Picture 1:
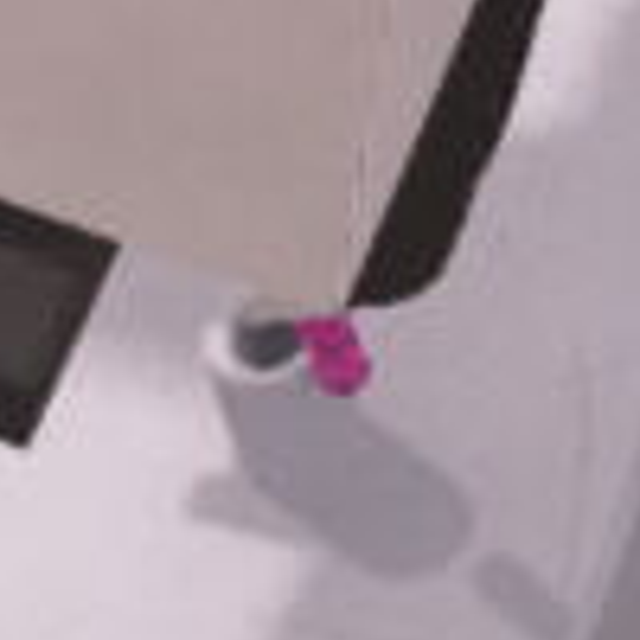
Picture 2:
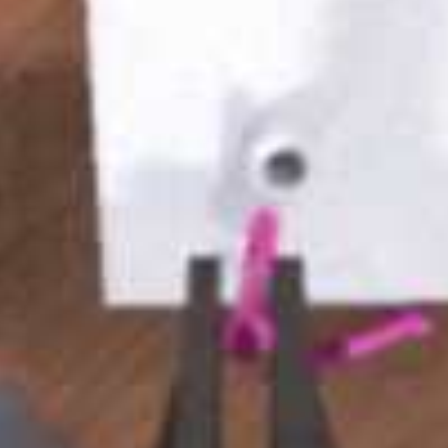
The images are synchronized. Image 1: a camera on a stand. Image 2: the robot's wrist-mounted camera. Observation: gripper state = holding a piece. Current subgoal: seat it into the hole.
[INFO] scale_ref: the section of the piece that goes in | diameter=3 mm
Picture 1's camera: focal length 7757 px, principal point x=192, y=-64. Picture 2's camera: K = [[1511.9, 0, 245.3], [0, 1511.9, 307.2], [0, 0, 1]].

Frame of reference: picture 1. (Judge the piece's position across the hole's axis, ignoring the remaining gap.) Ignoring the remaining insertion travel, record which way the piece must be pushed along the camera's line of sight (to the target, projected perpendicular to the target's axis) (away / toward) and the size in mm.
Away, 4.6 mm

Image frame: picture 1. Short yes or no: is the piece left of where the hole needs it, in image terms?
No
